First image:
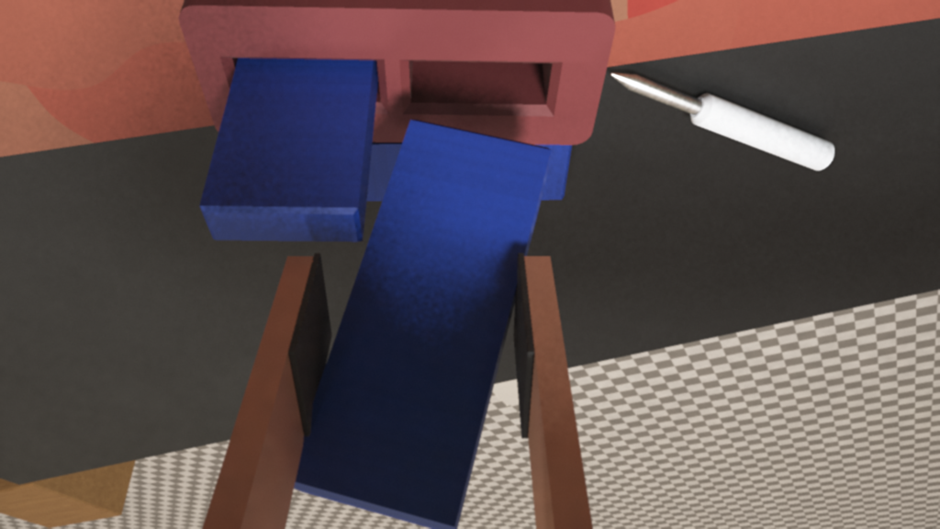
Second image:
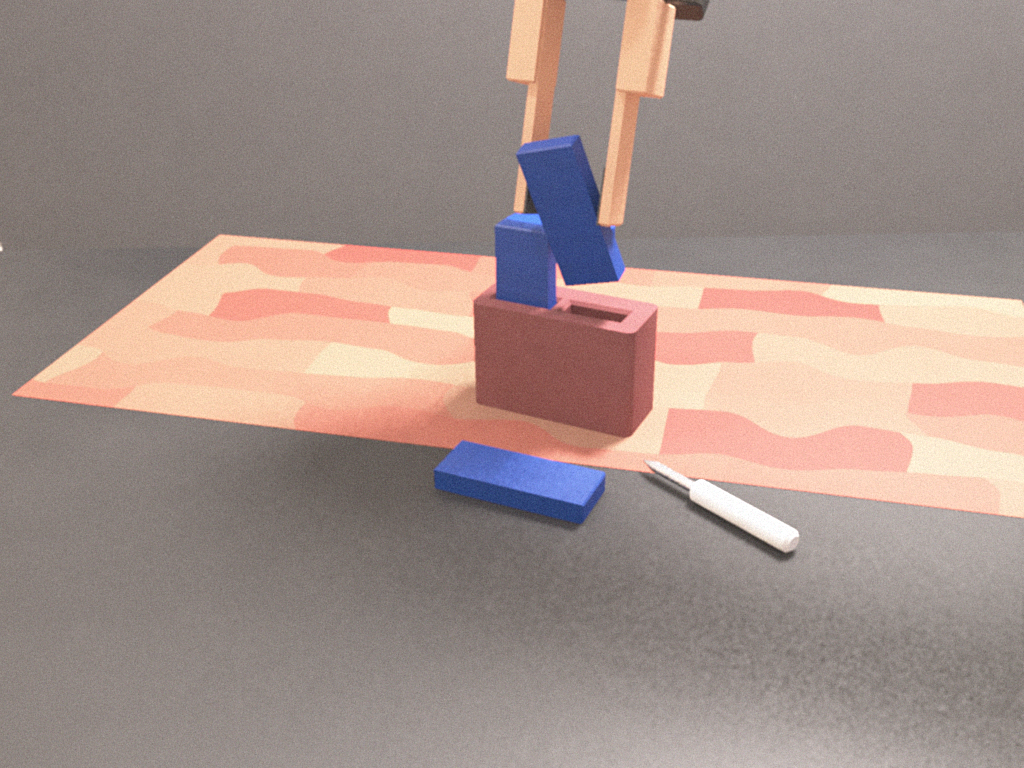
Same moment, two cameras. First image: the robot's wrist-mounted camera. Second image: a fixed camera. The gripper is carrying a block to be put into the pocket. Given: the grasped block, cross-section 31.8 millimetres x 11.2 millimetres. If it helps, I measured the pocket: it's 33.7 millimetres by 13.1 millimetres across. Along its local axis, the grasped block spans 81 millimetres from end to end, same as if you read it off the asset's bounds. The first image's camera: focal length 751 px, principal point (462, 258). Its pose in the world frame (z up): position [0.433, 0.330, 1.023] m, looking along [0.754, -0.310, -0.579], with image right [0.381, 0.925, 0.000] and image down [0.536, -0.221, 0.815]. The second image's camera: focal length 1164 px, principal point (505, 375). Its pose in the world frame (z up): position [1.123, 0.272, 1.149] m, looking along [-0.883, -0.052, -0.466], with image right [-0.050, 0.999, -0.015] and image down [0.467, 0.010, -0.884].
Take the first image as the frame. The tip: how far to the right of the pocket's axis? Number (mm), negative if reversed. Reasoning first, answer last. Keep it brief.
Tip at (481, 144), pocket at (479, 89)
Gap along the axis ≈ 18.4 mm
Pushed straight in, it lands at (480, 88)
Its miss has a component of 0.4 px right
Scale that way ≈ 4.17 px/mm
Offset = 0.4 / 4.17 = 0.1 mm
=> 0.1
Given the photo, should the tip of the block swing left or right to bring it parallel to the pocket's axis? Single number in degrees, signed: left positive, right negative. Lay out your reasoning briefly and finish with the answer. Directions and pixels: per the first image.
Tip at (481, 144)
50 mm back along its center line: (419, 352)
If it were straight, that would be at (485, 338)
The difference has a component of 68.3 px left
At about 5.14 px/mm, that's 68.3 / 5.14 = 13.3 mm
Its tail end leans asin(13.3 / 50) = 15° that way, so its tip points right
=> 15
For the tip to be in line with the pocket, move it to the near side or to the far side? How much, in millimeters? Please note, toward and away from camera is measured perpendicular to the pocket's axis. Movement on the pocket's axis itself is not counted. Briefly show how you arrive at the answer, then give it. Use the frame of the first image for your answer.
The first image: tip at (481, 144), pocket at (479, 89)
The second image: tip at (595, 279), pocket at (594, 310)
Let g be the gap along the axis, d the offset away from the first image's camera, and s the offset to the right in the first image
s ≈ 0.1 mm
In the first image it looks 12.2 mm out along the axis: 0.67 g + 0.74 d = 12.2
In the second image it looks 16.8 mm out along the axis: 0.91 g - 0.39 d - 0.13 s = 16.8
Solving: g = 18.4 mm, d = -0.2 mm
=> far side, 0.2 mm
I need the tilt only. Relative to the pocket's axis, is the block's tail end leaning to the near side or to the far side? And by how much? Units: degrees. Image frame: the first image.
far side, 12°
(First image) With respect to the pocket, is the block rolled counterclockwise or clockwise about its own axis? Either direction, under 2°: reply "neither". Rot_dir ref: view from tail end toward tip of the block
neither
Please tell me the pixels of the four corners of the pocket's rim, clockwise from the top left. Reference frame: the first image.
(408, 66), (553, 68), (546, 110), (410, 108)
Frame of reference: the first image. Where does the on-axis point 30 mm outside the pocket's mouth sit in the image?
(481, 183)
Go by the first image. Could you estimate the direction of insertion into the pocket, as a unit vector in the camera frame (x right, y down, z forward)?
[0.00, -0.82, 0.58]
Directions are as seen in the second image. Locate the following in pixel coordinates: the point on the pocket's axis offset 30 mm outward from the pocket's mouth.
(596, 259)
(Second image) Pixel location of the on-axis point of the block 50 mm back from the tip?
(566, 198)
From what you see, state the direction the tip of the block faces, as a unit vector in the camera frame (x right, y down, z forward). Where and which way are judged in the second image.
[0.34, 0.79, 0.51]
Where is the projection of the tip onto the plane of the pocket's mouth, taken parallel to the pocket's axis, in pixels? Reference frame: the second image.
(595, 310)
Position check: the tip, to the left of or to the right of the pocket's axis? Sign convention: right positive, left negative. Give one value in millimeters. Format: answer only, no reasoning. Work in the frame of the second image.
0.1
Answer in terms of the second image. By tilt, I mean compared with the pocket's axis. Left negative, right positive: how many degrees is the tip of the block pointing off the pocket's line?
19°
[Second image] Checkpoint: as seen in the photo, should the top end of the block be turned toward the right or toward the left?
right
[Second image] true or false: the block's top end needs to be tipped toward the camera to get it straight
false
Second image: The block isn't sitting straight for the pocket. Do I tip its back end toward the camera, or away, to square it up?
Away
